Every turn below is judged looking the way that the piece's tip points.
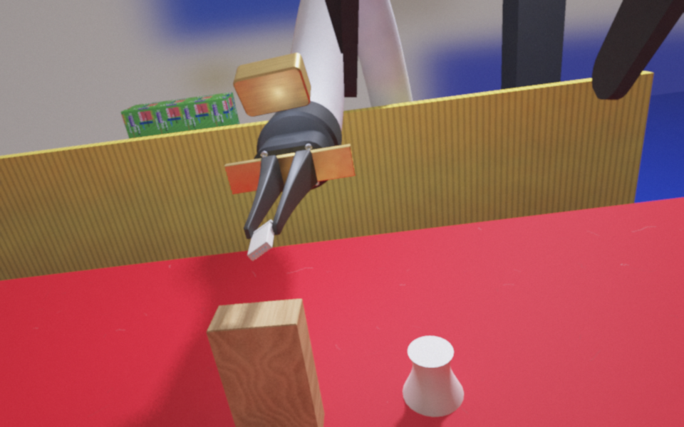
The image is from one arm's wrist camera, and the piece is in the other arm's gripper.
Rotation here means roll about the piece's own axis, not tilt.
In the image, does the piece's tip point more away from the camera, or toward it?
toward
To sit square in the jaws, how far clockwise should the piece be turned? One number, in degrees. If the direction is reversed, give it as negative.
-26
